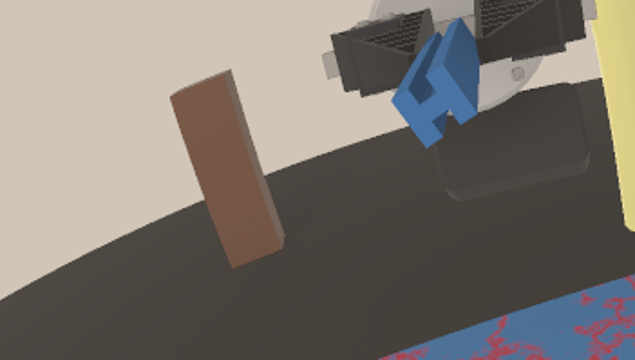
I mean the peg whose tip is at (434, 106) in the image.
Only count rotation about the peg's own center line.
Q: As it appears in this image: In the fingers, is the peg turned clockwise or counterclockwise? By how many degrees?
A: Counterclockwise, 22°
